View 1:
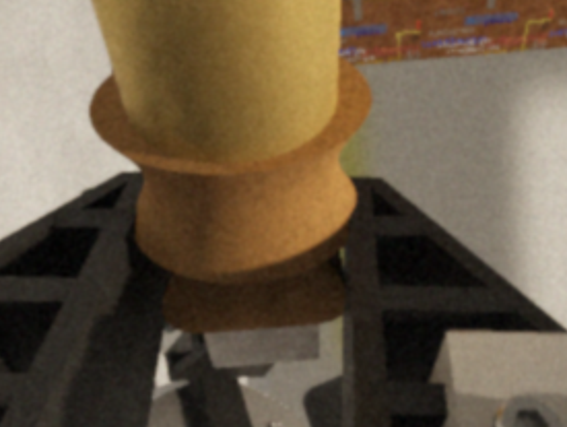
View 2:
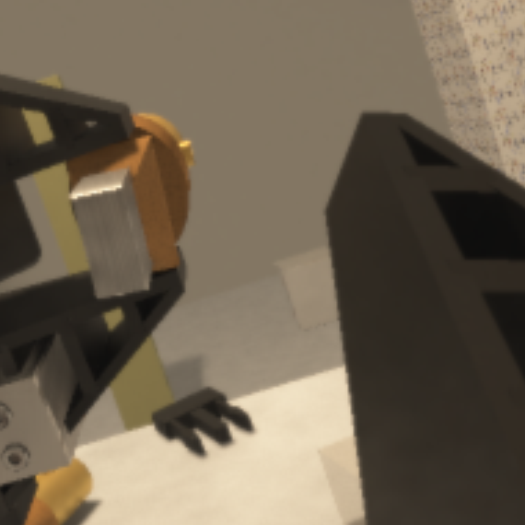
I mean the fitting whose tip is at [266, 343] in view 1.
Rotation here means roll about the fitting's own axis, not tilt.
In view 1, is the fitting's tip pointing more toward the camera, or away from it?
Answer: Away
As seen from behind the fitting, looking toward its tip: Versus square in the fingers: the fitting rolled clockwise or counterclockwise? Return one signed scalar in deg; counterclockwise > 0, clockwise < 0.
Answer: 7
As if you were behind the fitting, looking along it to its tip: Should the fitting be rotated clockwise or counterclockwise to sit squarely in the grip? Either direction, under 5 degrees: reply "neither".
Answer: Clockwise
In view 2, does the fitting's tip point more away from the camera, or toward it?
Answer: Toward
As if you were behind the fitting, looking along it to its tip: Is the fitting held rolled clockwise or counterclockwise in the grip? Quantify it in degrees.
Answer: 7 degrees counterclockwise
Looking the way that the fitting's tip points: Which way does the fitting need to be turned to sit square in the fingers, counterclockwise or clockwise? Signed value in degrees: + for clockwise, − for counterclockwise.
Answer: 7
